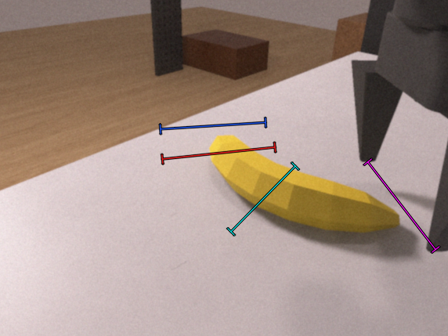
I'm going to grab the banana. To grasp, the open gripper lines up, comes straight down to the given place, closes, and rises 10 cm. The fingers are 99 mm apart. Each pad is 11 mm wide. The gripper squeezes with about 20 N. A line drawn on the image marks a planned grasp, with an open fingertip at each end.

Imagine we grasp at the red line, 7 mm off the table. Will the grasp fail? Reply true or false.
false
